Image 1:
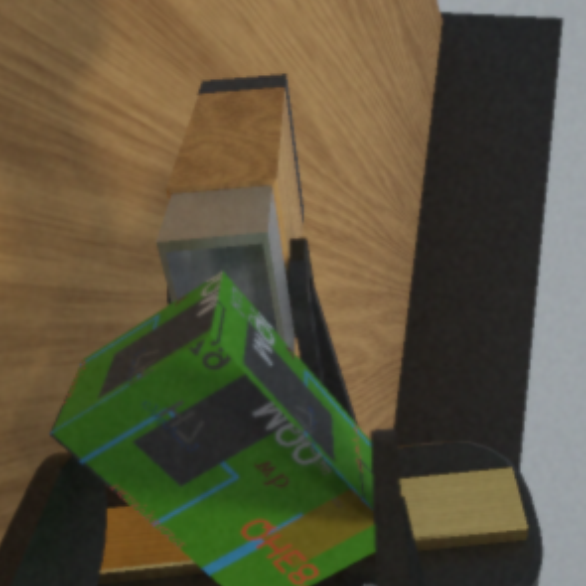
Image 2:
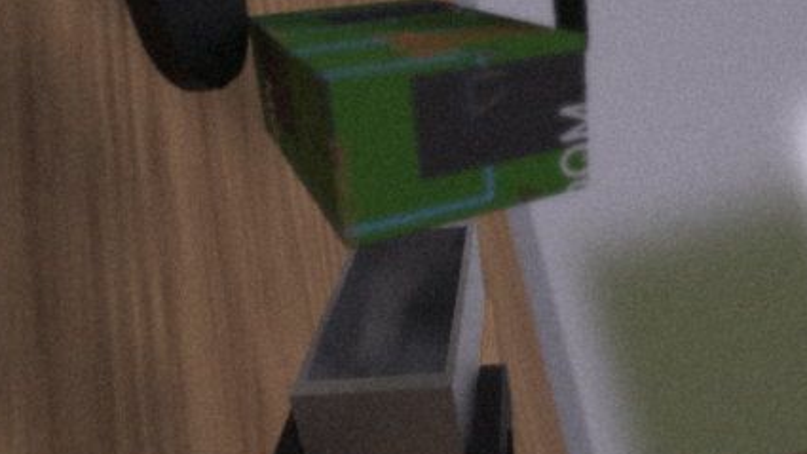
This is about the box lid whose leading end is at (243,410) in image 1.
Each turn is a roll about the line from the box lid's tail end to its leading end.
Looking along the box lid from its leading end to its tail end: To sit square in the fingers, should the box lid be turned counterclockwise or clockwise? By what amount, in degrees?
counterclockwise, 29.0 deg
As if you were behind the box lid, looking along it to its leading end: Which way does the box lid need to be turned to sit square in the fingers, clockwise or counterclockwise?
clockwise
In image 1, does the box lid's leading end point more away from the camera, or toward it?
away
